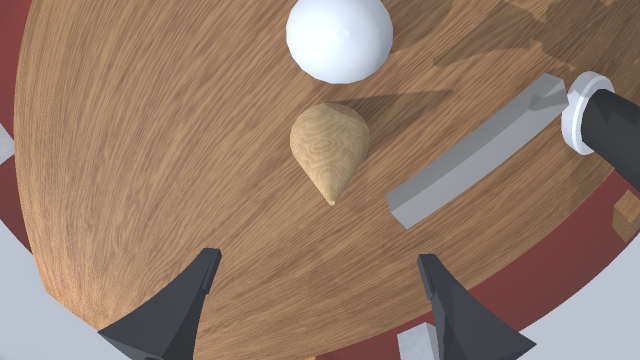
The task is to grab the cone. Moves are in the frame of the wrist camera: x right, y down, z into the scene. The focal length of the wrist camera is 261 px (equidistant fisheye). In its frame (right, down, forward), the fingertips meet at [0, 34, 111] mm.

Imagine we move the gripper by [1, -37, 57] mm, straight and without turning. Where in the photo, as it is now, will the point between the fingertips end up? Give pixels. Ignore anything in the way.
[321, 175]

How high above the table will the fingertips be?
45 mm

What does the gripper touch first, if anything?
Nothing

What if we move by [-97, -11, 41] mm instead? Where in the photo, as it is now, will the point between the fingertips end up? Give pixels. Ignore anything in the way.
[171, 214]

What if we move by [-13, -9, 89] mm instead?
[302, 213]

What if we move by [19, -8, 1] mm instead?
[362, 239]

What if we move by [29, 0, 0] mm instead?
[383, 256]
